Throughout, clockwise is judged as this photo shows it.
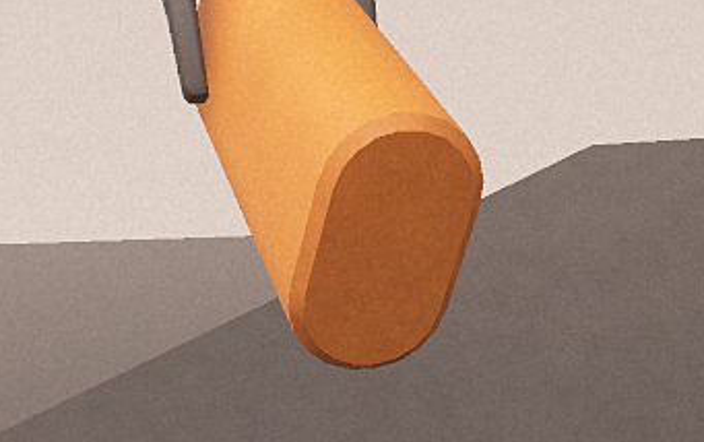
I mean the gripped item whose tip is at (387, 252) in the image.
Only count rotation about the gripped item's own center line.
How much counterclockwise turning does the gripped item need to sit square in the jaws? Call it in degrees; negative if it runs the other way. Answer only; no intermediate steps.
+18
